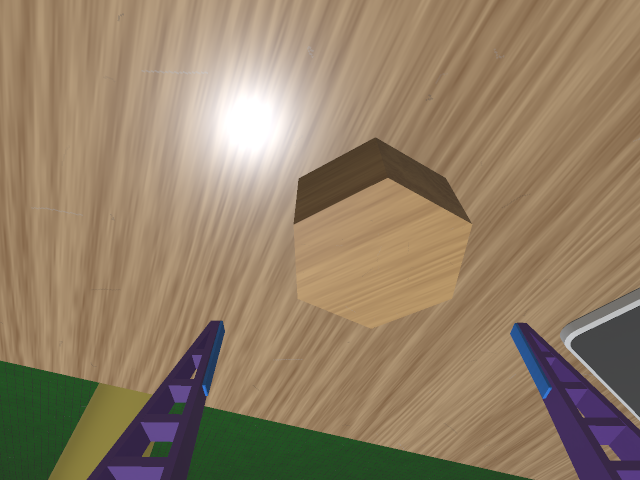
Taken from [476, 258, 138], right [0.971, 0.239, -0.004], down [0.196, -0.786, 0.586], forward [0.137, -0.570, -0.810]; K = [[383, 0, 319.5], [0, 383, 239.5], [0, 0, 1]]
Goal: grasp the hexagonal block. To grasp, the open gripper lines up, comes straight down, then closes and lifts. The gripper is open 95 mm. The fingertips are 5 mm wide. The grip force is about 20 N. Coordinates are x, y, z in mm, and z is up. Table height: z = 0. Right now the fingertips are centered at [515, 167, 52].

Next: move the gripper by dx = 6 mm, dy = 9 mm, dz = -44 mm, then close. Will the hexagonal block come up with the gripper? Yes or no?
Yes

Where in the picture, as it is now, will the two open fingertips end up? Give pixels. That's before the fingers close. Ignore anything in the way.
[262, 230] and [493, 231]

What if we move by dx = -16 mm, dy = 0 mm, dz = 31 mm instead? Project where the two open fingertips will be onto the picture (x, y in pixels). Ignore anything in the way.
[136, 408] and [505, 411]

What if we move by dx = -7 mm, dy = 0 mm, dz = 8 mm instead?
[197, 340] and [502, 343]
